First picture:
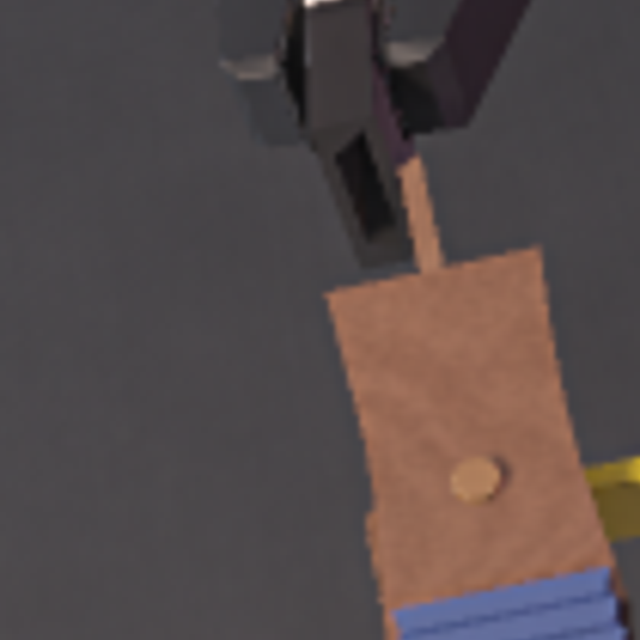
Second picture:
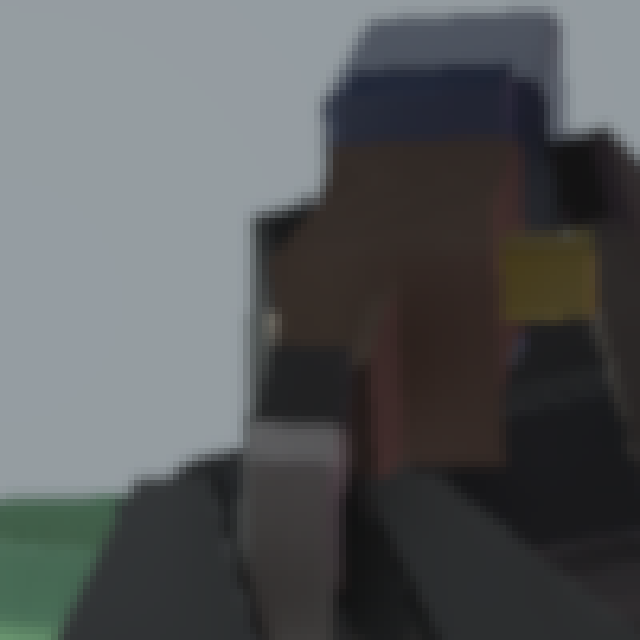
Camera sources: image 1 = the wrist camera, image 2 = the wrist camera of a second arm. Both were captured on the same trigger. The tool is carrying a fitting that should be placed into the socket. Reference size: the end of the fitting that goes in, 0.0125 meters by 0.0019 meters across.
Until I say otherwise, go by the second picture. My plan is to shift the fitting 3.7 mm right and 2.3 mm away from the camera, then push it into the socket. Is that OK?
Not yet. That move goes the wrong way. Tilt the fitting's back end 5° left and 3° away from the camera, pivoting on its tip. Roll it 6° counterclockwise, as seen from its back end. Move the fitting 3.7 mm left and 2.3 mm away from the camera. Then slide it straight in.
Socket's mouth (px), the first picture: (368, 196)
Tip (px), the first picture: (417, 205)
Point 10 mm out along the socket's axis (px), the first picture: (372, 280)
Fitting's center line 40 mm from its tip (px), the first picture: (498, 586)
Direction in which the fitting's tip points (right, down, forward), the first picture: [-0.11, -0.79, 0.60]
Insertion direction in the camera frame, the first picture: [-0.01, -0.78, 0.62]
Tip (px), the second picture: (362, 436)
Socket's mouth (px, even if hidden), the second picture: (306, 460)
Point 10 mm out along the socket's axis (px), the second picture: (314, 414)
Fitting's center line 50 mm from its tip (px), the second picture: (429, 228)
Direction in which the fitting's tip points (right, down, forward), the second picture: [-0.27, 0.33, -0.91]
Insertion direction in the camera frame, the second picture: [-0.18, 0.28, -0.94]
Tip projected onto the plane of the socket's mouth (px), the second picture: (362, 438)
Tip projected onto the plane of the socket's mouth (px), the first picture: (417, 201)
